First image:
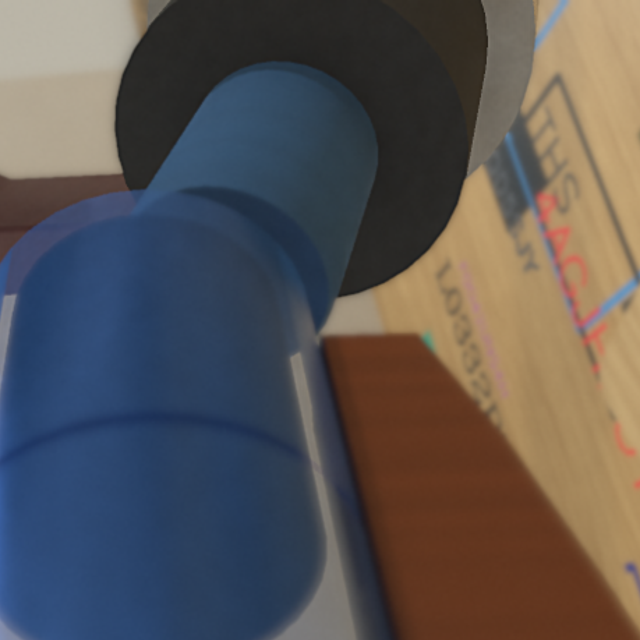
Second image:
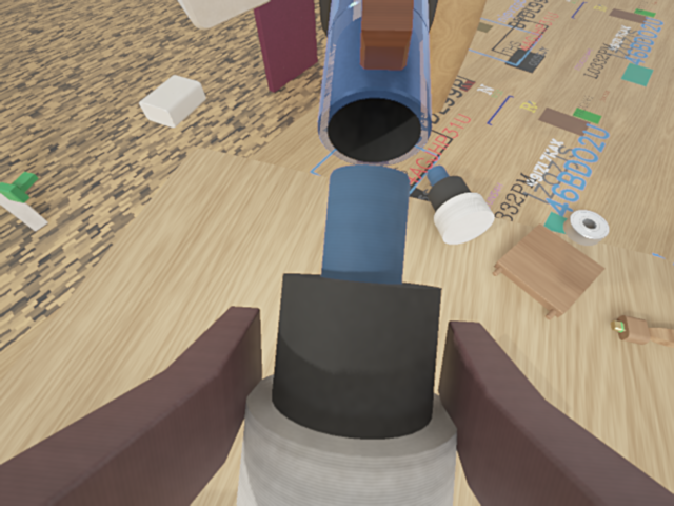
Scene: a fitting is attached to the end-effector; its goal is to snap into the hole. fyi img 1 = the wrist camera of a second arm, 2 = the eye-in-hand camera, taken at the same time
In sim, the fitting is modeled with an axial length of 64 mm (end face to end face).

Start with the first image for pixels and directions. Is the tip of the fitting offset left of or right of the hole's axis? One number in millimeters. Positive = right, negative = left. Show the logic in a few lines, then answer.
Tip at (222, 282), hole at (147, 332)
Gap along the axis ≈ 6.0 mm
Pushed straight in, it lands at (228, 328)
Its miss has a component of 81.2 px right
Scale that way ≈ 14.54 px/mm
Offset = 81.2 / 14.54 = 5.6 mm
Answer: 5.6
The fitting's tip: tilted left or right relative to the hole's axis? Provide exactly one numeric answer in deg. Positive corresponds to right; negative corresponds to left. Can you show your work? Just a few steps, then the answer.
Tip at (222, 282)
50 mm back along its center line: (339, 33)
If it were straight, that would be at (190, 40)
The difference has a component of 146.6 px right
At about 9.15 px/mm, that's 146.6 / 9.15 = 16.0 mm
Its rear end leans asin(16.0 / 50) = 19° that way, so its tip points left
Answer: -19
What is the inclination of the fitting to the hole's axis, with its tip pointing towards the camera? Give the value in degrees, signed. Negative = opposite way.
-1
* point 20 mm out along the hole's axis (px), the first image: (143, 195)
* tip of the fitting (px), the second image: (369, 176)
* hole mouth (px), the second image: (373, 134)
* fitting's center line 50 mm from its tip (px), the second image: (349, 421)
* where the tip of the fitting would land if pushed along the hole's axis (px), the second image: (370, 152)
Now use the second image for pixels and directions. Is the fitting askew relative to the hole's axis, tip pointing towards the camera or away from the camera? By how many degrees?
towards, 19°
